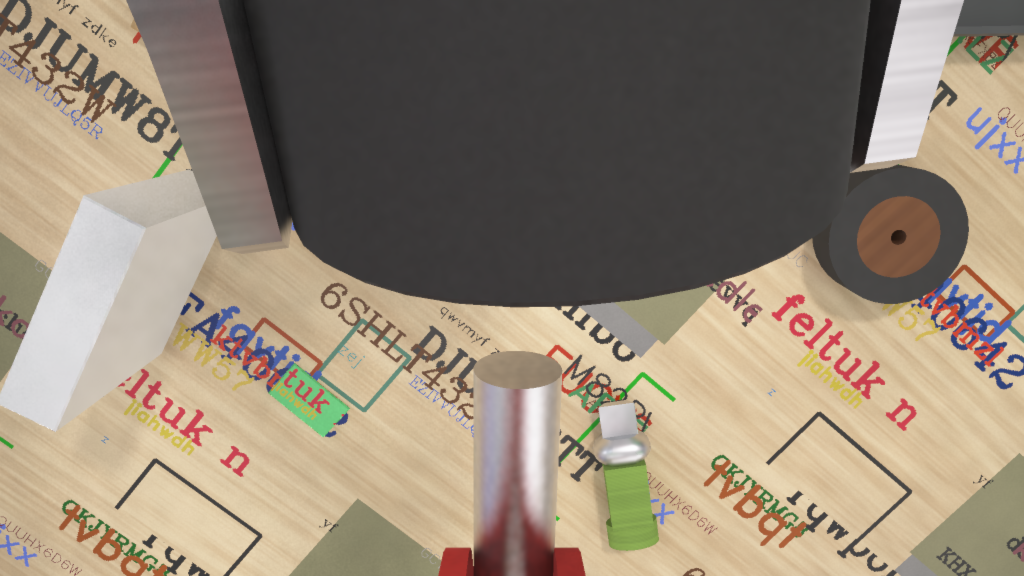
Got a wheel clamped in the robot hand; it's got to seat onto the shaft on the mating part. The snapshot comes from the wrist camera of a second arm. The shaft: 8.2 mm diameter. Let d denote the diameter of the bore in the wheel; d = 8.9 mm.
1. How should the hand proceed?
Swing the wheel's tail end 5° right and 8° away from the camera, pivoting on its leading end. Shift the wheel 3.6 mm left and 4.9 mm towards the camera. Then slide it straight on.
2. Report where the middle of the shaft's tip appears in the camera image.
(517, 369)
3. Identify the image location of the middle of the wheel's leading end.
(562, 184)
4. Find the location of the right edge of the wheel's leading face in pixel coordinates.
(831, 168)
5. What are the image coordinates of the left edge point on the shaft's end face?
(473, 367)
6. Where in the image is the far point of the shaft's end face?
(519, 350)
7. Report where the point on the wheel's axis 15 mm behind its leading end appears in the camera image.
(553, 13)
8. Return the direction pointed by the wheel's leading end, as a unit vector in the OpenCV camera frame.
[0.08, 0.89, 0.45]
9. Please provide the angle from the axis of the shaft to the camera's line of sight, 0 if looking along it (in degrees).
65°
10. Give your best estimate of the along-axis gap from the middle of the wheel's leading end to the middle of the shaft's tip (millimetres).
16.4 mm
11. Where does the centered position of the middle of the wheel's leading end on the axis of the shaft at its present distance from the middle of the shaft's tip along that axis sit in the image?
(521, 195)
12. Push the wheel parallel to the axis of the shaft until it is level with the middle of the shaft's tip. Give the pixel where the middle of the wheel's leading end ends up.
(555, 348)
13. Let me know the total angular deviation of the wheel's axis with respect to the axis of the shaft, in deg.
9°
